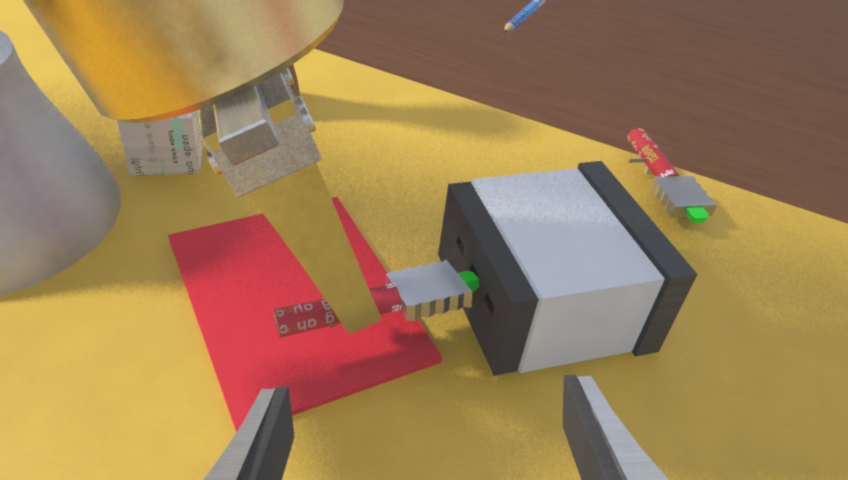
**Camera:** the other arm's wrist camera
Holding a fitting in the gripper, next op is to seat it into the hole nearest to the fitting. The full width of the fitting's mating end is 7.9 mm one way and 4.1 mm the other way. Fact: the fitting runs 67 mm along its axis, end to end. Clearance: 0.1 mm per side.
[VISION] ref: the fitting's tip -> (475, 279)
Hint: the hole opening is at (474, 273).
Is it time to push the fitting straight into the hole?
Not yet. Swing the fitting's back end 4° up in the image and 3° farther from the camera, pivoting on its tip. Turn it 10° clockwise, as seen from its back end. Shift the fitting 2.0 mm up in the image and 1.2 mm farther from the camera. Then push it straight in.
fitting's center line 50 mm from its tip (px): (330, 311)
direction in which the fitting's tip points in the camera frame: [0.92, -0.18, 0.34]
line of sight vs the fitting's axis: 67°
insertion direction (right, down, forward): [0.95, -0.12, 0.28]
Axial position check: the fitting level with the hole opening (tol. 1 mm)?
yes
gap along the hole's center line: 0.4 mm
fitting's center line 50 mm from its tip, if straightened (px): (327, 300)
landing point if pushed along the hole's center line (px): (476, 278)
